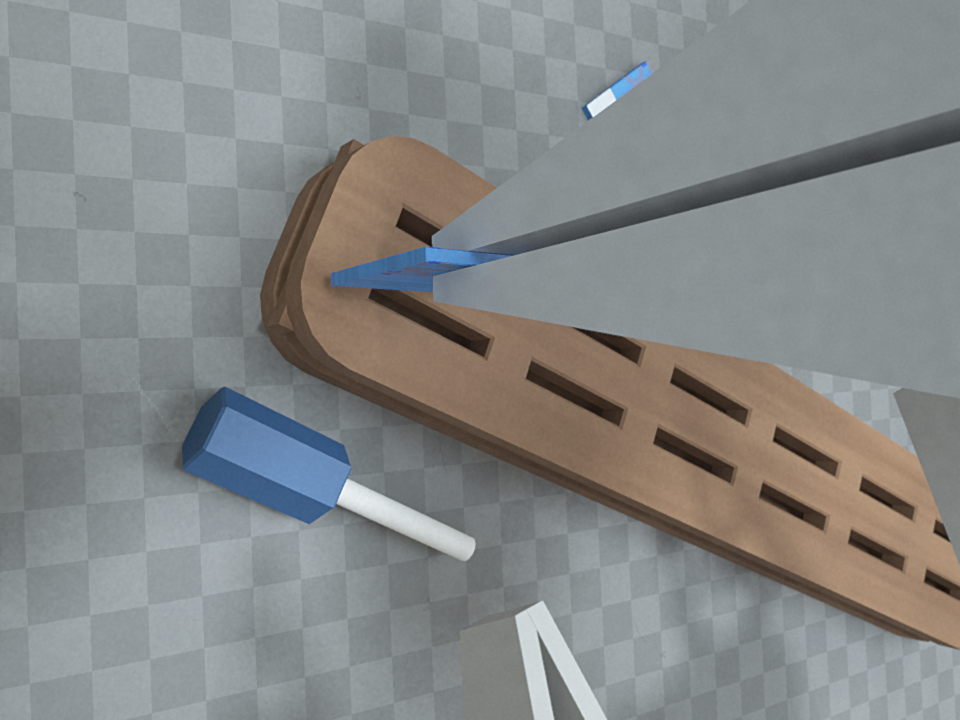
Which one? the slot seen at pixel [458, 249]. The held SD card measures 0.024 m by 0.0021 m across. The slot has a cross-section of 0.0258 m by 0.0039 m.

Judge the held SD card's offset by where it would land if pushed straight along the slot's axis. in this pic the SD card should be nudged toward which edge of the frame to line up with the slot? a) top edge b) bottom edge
a

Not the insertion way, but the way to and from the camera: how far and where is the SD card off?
16.2 mm too close to the camera

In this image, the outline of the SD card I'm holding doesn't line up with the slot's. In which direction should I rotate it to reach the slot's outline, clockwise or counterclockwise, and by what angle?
Clockwise, 22.5°.

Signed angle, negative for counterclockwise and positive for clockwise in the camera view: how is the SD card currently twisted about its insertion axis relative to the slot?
-22.5°
